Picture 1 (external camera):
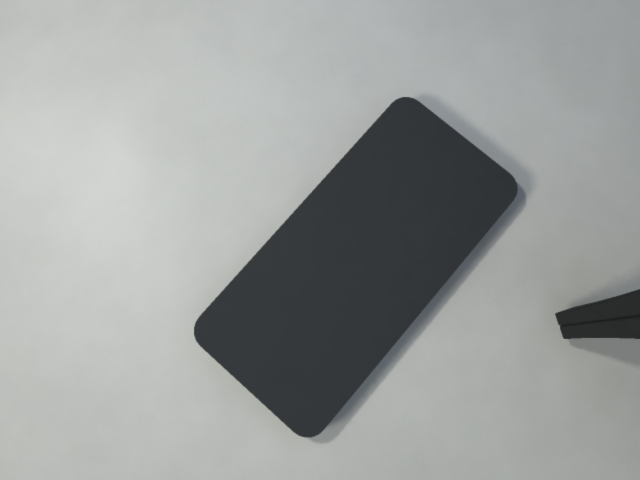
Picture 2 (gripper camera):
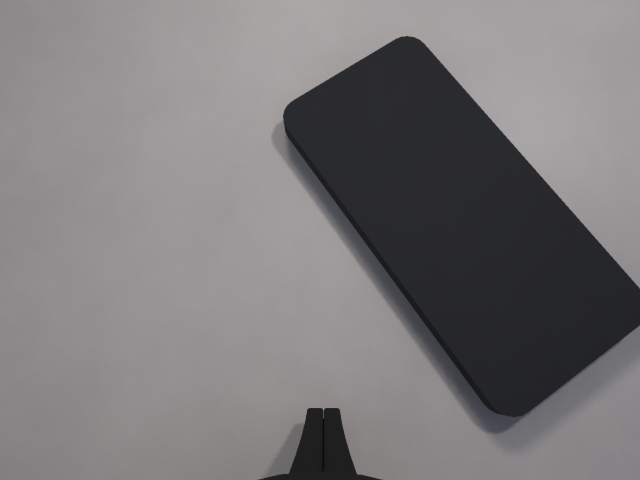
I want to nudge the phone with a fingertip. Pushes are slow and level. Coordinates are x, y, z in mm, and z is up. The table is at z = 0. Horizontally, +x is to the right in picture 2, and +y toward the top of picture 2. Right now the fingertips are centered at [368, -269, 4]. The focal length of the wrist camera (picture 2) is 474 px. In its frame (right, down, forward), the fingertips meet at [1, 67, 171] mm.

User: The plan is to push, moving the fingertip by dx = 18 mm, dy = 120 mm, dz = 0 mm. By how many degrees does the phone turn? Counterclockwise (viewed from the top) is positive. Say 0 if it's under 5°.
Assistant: -22

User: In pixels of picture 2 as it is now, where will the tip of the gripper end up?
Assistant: [365, 127]

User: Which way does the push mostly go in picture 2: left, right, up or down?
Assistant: up

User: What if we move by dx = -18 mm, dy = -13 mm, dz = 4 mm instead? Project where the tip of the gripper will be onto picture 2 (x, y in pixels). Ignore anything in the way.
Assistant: [270, 467]

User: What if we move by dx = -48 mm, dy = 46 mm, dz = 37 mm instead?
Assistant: [169, 280]
